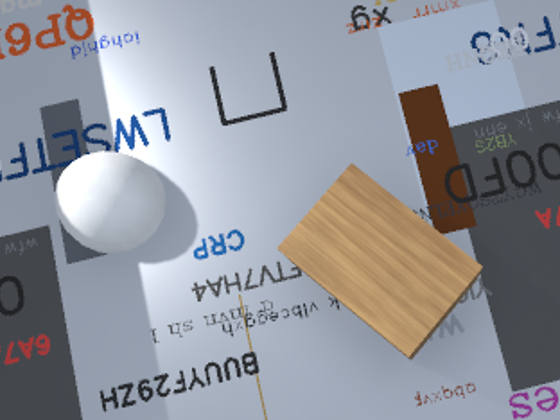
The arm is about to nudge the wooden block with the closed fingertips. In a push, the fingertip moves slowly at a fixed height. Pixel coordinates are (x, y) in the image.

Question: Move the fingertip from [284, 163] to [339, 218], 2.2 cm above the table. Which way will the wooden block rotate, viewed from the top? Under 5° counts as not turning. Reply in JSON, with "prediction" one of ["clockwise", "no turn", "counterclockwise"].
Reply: {"prediction": "no turn"}
